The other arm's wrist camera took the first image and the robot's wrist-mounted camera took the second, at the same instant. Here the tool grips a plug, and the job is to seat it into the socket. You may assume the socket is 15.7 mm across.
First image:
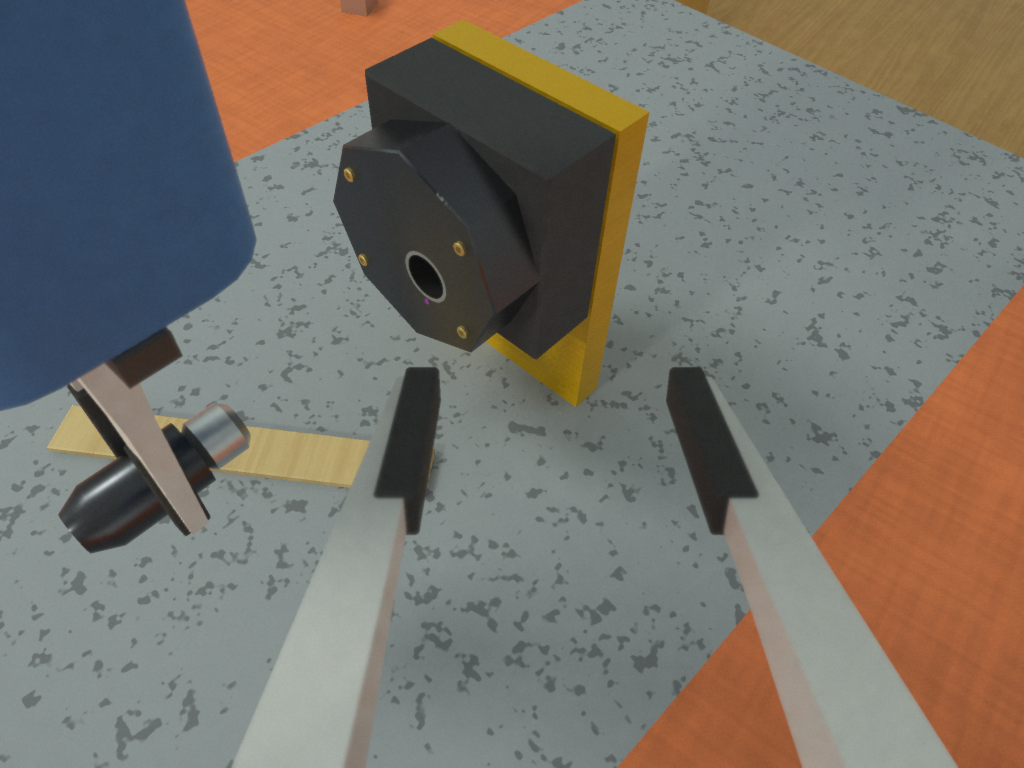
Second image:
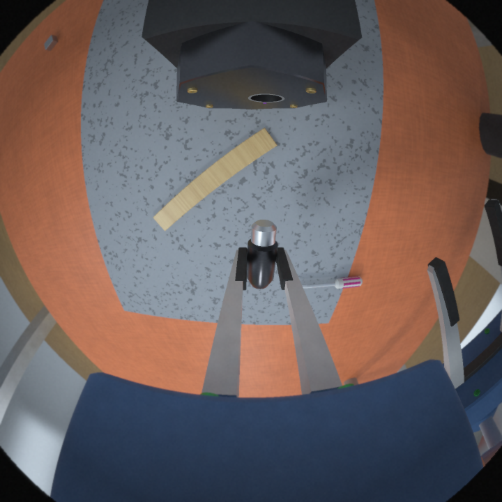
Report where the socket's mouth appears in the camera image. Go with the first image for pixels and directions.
(425,277)
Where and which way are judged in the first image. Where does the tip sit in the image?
(238,420)
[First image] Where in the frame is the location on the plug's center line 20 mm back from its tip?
(173,465)
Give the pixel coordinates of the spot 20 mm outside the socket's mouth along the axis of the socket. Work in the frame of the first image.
(376,310)
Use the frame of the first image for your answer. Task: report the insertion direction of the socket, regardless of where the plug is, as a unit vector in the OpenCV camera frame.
[0.67, -0.57, 0.47]
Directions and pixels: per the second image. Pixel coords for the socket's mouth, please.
(266,98)
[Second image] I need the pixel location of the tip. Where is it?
(264,223)
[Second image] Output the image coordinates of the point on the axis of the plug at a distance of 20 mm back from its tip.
(262,251)
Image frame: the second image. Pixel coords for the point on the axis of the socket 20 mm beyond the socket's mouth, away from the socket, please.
(266,134)
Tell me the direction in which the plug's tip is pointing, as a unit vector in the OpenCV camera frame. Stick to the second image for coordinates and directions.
[0.04, -0.85, -0.53]
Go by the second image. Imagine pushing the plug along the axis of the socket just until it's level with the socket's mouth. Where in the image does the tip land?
(266,100)
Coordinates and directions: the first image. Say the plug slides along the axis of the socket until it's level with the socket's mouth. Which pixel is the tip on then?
(427,289)
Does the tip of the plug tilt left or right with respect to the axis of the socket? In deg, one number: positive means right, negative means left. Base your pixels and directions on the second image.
2
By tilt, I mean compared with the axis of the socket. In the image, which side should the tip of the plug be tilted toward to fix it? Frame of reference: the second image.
Left
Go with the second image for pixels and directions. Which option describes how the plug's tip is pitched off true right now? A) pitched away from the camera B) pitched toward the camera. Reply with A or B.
B
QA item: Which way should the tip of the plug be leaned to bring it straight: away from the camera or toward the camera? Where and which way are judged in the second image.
The tip should be leaned 2° away from the camera.
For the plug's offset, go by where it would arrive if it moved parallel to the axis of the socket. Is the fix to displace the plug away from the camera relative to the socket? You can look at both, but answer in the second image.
No
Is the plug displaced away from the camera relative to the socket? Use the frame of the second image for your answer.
Yes
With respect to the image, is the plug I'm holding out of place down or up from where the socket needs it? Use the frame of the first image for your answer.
down
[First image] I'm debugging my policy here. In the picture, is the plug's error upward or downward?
Downward
